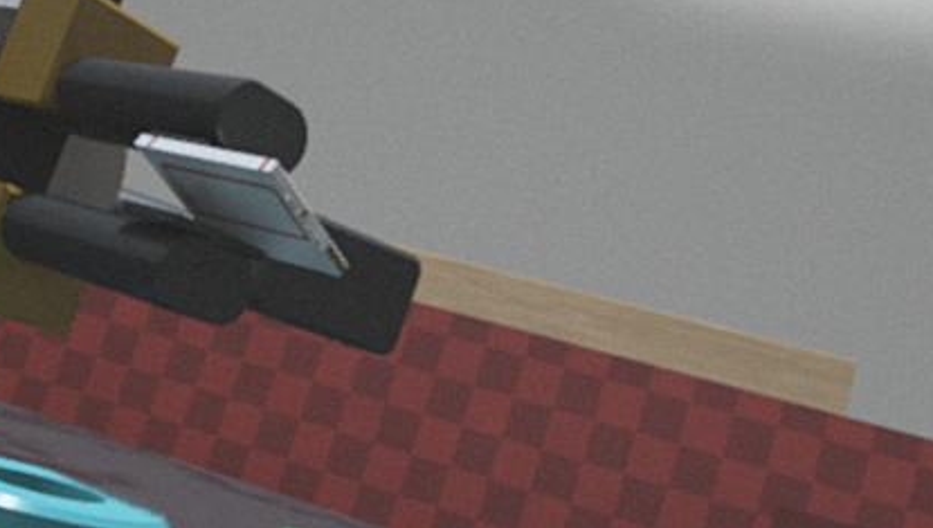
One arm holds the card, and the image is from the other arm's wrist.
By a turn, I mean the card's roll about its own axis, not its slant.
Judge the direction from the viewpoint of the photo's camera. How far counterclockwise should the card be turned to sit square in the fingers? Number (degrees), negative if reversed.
23
